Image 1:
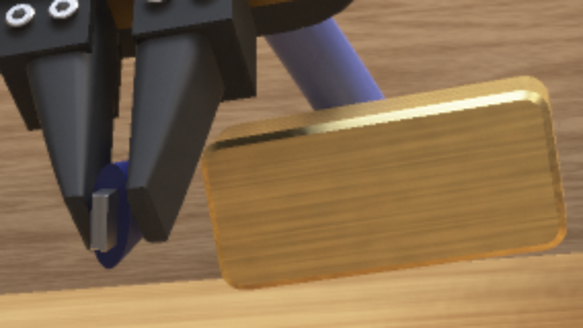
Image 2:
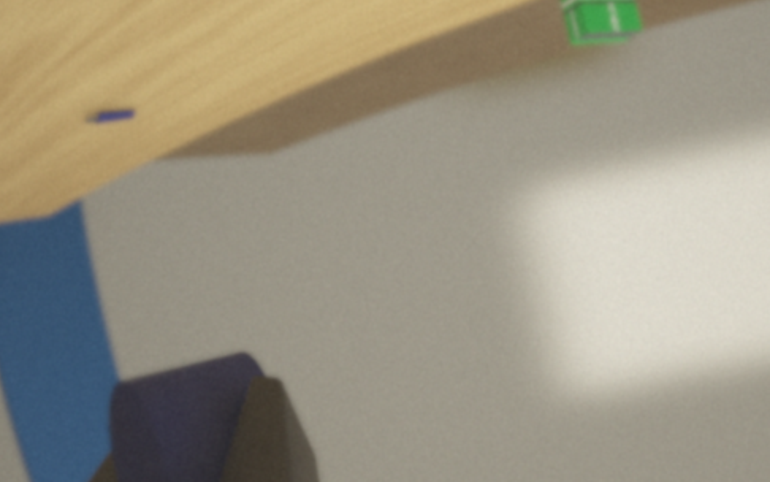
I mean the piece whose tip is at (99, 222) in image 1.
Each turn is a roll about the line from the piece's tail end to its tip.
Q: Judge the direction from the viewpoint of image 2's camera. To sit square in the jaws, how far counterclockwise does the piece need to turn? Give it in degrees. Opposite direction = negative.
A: -11

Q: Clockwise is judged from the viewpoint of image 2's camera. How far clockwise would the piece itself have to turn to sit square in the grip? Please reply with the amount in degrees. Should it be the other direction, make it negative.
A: 11

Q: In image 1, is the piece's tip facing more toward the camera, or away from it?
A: Toward
